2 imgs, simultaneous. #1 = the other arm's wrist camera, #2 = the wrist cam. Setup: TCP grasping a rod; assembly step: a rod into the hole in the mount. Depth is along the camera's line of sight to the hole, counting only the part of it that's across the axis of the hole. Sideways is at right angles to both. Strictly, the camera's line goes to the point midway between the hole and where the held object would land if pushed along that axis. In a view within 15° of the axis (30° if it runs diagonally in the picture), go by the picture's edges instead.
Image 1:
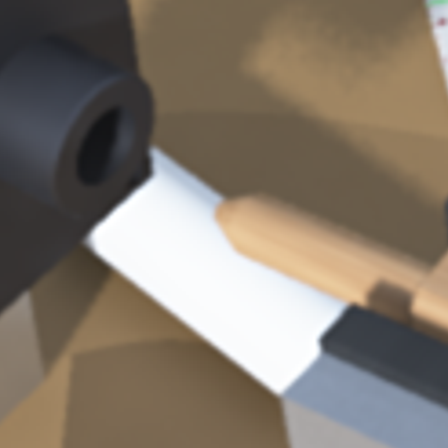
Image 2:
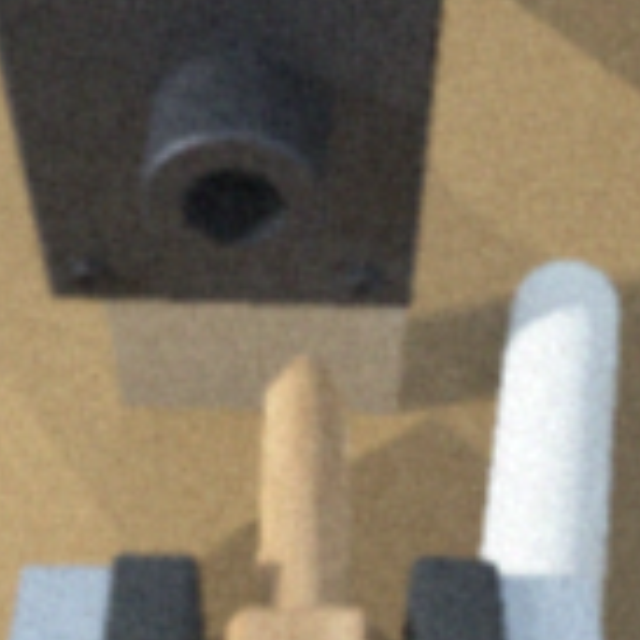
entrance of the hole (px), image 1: (105, 146)
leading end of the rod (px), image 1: (221, 211)
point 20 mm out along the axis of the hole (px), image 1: (246, 221)
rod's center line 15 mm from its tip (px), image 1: (327, 258)
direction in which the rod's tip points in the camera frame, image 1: [-0.82, -0.26, 0.51]
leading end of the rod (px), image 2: (306, 366)
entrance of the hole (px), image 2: (233, 208)
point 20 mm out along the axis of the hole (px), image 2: (215, 382)
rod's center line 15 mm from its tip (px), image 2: (305, 495)
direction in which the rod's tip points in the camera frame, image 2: [0.04, -0.77, 0.64]
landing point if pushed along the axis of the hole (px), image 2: (310, 291)
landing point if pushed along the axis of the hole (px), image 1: (158, 177)
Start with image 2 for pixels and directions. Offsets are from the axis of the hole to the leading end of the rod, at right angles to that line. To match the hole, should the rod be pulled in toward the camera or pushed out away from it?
Pulled in
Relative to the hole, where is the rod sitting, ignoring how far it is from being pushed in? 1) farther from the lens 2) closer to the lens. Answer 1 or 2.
1
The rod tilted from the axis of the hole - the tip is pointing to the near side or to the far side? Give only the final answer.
far side
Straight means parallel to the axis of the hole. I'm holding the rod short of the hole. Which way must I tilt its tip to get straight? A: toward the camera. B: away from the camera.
A
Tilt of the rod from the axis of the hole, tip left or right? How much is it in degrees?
1° left
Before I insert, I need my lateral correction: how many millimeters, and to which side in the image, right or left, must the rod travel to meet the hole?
7.7 mm, left
